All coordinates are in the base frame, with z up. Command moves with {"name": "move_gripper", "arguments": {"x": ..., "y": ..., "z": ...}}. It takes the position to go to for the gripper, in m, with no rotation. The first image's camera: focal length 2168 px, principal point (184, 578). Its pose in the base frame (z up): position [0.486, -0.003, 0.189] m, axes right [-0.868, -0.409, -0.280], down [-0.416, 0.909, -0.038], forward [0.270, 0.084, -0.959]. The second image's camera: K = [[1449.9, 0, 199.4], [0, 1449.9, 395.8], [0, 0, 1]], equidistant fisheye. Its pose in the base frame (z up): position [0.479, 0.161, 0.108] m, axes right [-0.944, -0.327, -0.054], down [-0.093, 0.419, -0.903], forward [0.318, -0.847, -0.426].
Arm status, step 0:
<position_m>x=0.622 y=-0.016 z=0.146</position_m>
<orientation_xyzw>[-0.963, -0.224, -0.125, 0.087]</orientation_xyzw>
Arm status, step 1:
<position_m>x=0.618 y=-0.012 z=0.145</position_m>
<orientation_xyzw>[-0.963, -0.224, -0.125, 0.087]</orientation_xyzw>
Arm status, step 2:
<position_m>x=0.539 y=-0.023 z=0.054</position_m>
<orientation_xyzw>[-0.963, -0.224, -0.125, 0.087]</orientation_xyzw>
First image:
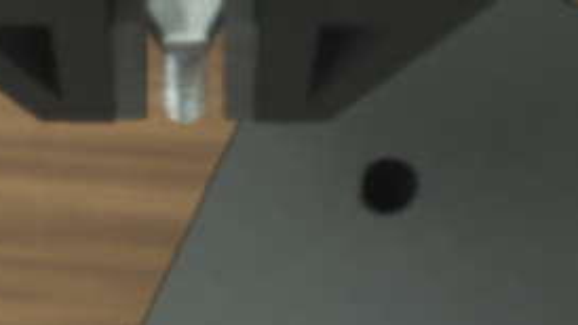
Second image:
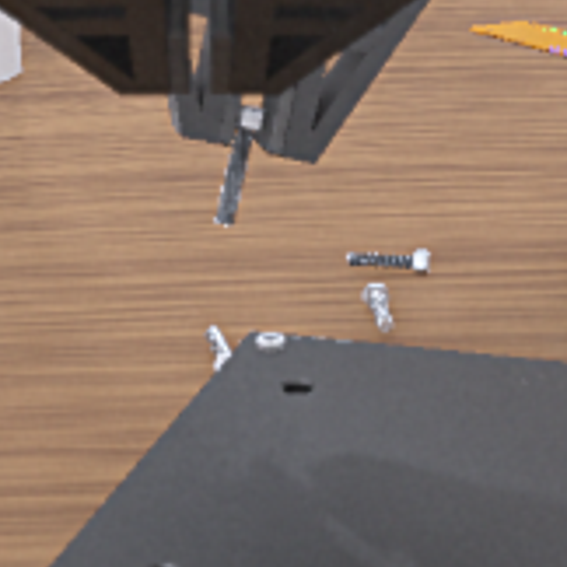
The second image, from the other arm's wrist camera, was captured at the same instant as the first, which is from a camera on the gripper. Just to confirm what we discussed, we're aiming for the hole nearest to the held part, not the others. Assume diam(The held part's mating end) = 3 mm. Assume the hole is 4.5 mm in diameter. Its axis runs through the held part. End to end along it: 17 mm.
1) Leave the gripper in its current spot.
{"name": "move_gripper", "arguments": {"x": 0.539, "y": -0.023, "z": 0.054}}
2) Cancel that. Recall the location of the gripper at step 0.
x=0.622 y=-0.016 z=0.146
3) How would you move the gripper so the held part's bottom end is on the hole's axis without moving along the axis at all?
{"name": "move_gripper", "arguments": {"x": 0.530, "y": -0.026, "z": 0.054}}
